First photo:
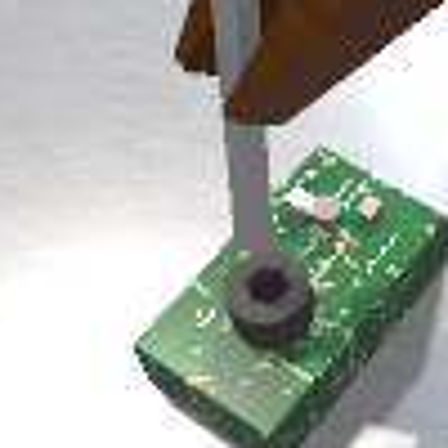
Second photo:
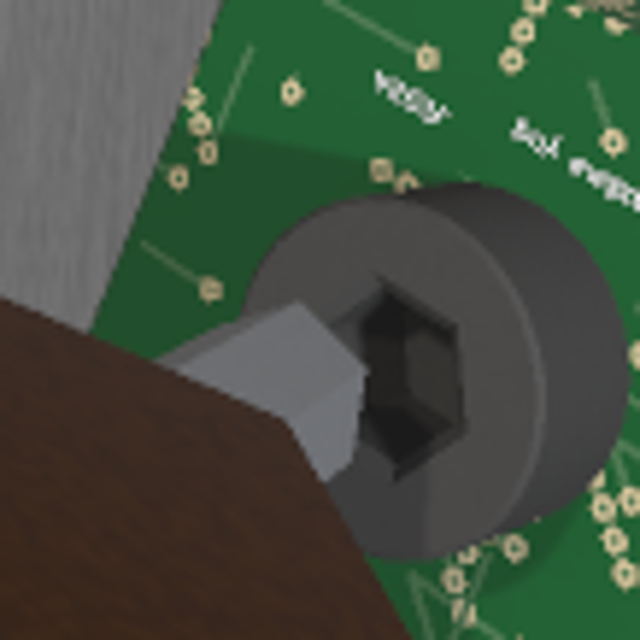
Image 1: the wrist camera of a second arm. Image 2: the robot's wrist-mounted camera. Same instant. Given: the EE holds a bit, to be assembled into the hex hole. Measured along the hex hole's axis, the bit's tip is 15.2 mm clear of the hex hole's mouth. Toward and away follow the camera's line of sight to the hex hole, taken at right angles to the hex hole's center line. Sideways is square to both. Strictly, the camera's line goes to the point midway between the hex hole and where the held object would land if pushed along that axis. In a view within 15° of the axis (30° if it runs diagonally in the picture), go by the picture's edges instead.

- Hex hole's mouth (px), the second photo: [381, 377]
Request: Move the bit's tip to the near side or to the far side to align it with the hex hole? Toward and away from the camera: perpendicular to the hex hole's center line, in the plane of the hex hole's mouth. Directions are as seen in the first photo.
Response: Near side
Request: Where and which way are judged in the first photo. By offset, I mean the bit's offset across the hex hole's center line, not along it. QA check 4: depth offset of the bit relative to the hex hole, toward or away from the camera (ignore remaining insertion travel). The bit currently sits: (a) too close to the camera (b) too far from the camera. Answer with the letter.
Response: b
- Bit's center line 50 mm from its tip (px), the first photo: [239, 60]
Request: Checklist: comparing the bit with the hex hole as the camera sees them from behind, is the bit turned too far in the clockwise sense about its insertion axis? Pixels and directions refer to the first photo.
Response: Yes
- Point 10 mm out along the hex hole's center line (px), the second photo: [299, 399]
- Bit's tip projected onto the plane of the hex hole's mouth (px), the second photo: [413, 356]
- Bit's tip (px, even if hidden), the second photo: [287, 390]
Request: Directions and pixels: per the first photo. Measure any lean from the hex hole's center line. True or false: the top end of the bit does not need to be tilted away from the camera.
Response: True
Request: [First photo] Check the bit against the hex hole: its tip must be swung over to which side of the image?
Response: Right
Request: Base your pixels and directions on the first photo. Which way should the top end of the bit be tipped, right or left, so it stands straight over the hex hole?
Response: It should be tipped left.
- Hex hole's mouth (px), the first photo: [266, 285]
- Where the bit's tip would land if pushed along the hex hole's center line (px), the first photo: [263, 276]
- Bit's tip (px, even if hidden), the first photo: [254, 242]
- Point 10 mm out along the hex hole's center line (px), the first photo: [260, 263]
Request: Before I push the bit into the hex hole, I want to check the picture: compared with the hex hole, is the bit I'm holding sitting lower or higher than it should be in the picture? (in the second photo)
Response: higher
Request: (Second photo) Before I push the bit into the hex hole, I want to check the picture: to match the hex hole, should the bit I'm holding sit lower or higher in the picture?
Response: lower
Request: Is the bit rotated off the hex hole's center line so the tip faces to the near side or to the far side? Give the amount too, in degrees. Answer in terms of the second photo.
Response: Far side, 12°
